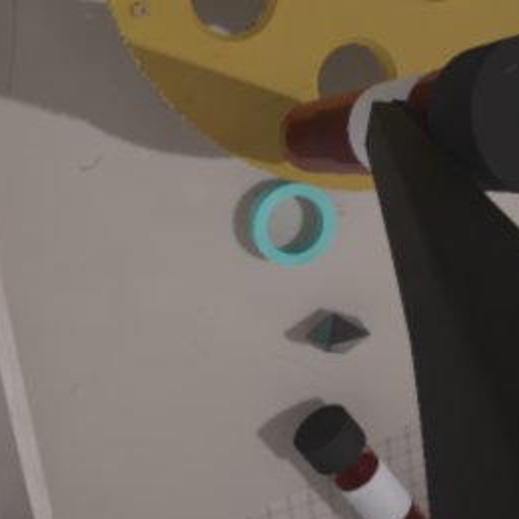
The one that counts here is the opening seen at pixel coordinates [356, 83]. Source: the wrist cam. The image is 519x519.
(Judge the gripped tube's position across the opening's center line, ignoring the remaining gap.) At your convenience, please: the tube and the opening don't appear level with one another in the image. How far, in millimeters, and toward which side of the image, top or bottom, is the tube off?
Toward the bottom, 18.0 mm
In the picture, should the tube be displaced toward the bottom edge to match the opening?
No
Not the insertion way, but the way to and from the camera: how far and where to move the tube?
10.6 mm farther from the camera
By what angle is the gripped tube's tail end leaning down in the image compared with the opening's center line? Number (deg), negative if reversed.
-9
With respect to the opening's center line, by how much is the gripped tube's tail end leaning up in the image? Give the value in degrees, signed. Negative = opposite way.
9
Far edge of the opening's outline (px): (389,94)
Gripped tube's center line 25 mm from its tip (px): (344,134)
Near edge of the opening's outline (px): (321,71)
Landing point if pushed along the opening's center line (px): (304,133)
